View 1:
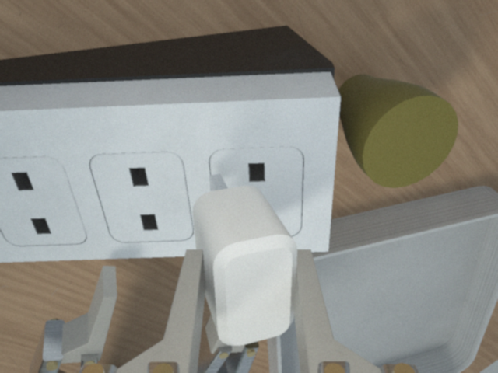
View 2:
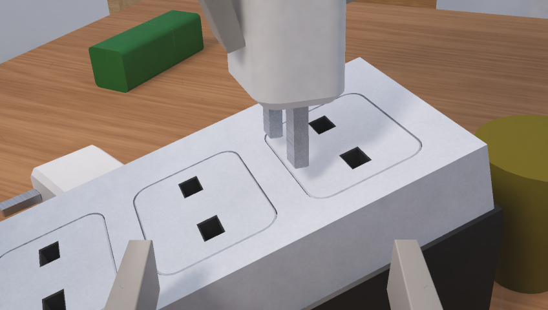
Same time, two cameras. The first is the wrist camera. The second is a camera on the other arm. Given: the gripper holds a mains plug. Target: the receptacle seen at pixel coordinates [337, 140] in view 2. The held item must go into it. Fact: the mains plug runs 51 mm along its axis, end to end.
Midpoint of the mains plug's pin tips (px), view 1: (216, 207)
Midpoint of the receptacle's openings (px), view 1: (257, 196)
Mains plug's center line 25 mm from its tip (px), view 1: (234, 245)
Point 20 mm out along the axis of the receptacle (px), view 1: (258, 230)
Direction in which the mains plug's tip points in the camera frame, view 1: [-0.30, -0.46, 0.84]
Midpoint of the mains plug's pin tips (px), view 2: (284, 148)
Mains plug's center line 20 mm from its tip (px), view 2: (283, 80)
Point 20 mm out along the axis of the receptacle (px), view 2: (321, 82)
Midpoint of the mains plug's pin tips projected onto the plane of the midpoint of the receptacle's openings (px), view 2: (290, 163)
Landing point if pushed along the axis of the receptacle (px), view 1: (217, 198)

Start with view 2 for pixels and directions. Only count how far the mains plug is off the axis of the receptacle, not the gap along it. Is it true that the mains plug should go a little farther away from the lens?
Yes

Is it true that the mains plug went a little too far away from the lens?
No

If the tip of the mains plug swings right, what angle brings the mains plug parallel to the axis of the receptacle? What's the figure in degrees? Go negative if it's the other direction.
15.4

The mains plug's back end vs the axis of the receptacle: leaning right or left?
Right

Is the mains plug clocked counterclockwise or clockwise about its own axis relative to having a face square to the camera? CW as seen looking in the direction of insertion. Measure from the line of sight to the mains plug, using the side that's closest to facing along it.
Counterclockwise

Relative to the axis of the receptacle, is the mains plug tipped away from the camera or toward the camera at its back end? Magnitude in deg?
9.9 deg away

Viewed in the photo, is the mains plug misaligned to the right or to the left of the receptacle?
Left

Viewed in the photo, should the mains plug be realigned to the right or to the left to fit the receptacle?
Right
